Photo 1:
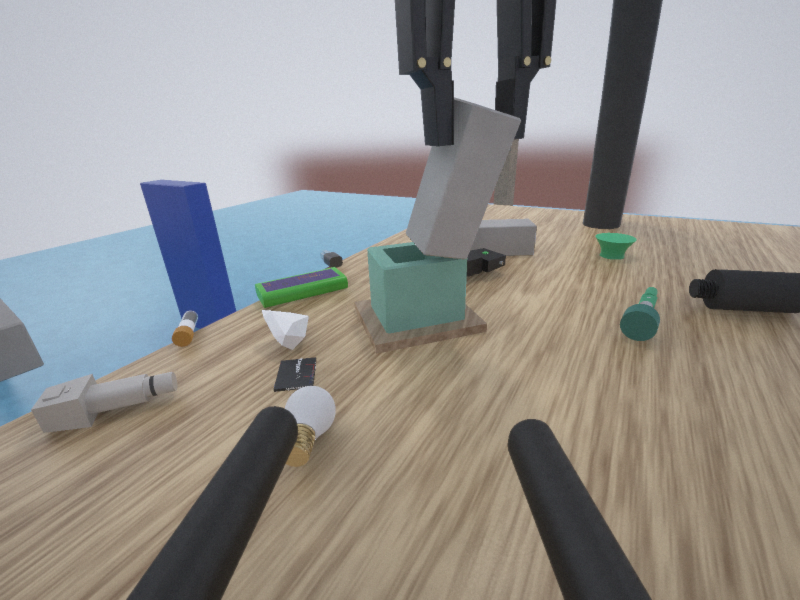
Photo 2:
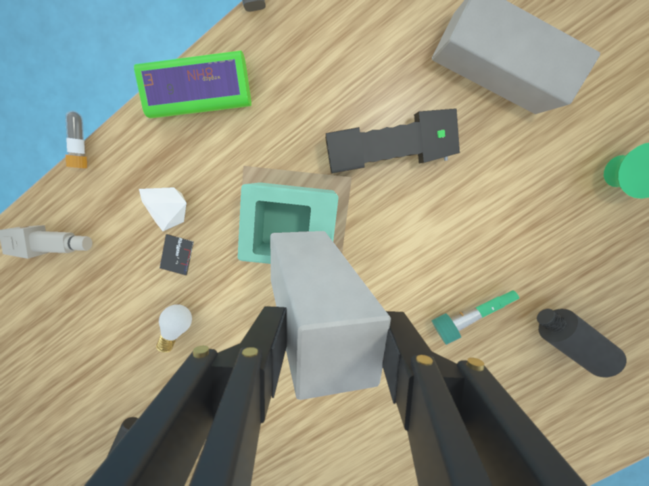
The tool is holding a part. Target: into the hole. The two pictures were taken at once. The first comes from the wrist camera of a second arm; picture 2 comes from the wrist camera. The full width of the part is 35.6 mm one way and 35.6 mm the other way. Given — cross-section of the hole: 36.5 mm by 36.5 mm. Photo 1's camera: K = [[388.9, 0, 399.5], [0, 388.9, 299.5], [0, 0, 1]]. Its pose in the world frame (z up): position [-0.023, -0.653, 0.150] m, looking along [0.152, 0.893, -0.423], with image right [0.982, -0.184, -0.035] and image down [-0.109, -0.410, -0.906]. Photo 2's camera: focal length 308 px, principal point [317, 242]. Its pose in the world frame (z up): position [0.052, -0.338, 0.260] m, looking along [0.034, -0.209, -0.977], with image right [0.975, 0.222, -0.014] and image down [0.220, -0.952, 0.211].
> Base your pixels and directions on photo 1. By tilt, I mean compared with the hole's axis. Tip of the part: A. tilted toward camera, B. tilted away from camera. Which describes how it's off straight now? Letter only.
B
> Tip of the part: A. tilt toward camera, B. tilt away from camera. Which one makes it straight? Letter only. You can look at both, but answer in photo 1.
A
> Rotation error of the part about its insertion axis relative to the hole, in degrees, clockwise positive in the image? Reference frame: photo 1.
-4
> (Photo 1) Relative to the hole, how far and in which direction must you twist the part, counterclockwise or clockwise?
Twist it 4° clockwise.
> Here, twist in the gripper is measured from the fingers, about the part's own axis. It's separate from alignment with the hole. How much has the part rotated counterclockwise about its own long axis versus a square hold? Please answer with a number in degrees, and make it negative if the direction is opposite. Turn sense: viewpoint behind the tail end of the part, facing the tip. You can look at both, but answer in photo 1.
-2
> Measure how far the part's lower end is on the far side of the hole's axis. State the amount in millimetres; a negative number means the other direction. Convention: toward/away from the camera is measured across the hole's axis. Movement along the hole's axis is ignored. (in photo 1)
-10
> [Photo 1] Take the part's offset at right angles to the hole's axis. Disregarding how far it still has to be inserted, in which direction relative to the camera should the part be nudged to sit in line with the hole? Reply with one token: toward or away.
away
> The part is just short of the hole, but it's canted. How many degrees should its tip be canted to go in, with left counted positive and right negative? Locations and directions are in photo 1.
-18°
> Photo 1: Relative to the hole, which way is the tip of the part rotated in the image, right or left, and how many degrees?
Left, 18 degrees
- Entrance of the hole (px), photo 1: [411, 252]
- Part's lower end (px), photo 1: [435, 246]
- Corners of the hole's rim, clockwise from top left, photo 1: [381, 249], [425, 243], [443, 256], [395, 263]
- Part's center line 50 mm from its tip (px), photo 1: [458, 178]
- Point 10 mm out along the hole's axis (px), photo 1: [411, 239]
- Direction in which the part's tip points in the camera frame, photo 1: [-0.27, 0.84, 0.47]
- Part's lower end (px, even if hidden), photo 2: [297, 256]
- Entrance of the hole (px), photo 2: [281, 230]
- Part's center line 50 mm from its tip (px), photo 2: [316, 298]
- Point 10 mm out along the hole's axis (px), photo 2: [279, 233]
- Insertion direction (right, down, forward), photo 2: [0.01, -0.21, 0.98]
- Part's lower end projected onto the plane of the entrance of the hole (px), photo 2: [298, 254]
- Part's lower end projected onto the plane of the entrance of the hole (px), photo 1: [435, 256]
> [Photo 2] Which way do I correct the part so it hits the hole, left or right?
left
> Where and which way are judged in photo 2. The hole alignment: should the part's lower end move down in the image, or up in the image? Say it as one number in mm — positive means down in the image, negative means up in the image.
-16
